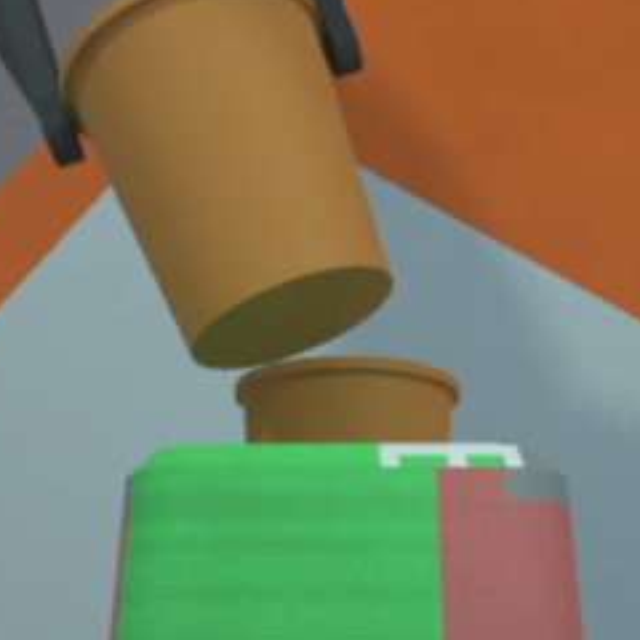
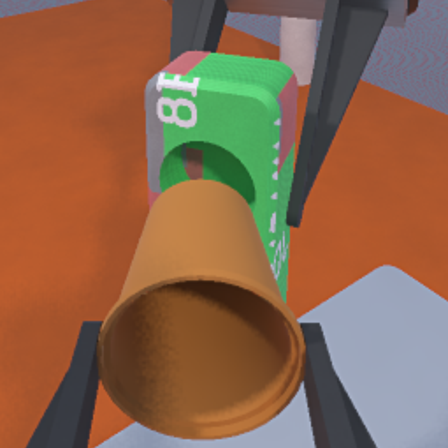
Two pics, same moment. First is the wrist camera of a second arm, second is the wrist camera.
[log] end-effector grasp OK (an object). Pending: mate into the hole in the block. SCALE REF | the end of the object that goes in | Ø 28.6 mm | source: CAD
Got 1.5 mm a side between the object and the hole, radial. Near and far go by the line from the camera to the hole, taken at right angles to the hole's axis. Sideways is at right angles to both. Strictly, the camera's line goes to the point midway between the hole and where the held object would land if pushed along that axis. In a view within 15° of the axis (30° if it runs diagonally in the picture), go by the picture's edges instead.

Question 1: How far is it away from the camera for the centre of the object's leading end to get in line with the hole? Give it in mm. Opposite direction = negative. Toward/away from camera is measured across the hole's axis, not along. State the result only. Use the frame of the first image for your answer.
2.8
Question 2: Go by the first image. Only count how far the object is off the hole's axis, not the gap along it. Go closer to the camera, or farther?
Farther.
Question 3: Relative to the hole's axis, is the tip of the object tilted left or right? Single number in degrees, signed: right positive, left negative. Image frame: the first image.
21
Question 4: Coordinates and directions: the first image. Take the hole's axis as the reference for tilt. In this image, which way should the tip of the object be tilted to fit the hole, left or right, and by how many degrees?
Left, 21 degrees
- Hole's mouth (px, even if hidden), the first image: (347, 500)
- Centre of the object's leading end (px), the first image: (294, 321)
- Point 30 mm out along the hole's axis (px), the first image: (347, 280)
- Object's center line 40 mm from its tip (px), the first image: (204, 88)
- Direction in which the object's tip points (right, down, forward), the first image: [0.36, 0.84, -0.39]
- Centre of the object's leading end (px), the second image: (200, 226)
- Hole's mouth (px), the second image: (206, 188)
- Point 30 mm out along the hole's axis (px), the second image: (165, 245)
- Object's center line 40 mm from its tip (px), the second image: (200, 344)
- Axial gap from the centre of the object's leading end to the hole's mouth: 22.8 mm
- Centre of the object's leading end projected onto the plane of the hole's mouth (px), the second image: (228, 184)
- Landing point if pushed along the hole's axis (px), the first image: (289, 496)
